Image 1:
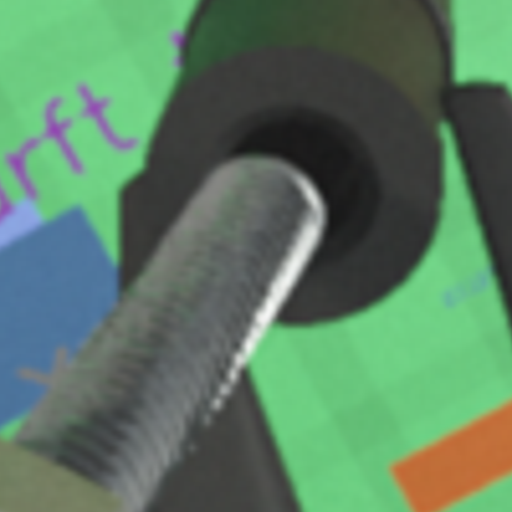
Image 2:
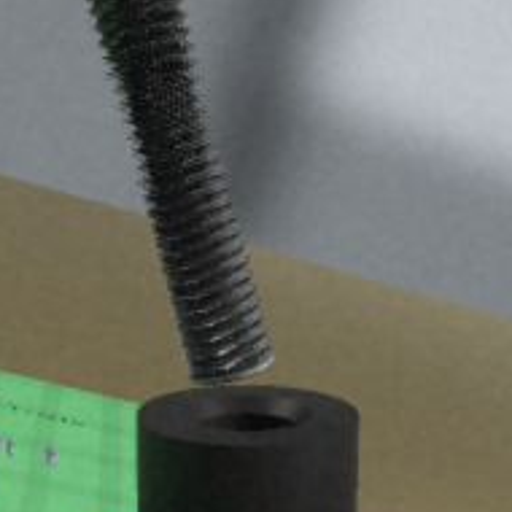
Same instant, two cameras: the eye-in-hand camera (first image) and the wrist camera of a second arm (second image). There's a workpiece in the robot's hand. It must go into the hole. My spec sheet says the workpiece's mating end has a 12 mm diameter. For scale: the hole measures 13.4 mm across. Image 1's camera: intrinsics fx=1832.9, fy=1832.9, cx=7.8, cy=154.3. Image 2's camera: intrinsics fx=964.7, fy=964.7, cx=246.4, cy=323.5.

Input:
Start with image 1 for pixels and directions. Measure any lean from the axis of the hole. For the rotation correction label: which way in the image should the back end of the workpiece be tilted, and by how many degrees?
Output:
Right, 11.4°

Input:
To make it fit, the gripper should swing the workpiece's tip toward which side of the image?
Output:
Left

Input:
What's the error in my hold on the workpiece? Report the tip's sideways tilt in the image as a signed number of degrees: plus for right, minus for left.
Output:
11.4°

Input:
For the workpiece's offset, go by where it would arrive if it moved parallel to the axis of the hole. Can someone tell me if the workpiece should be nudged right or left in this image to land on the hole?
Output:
It should be nudged right.

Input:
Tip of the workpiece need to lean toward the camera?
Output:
No
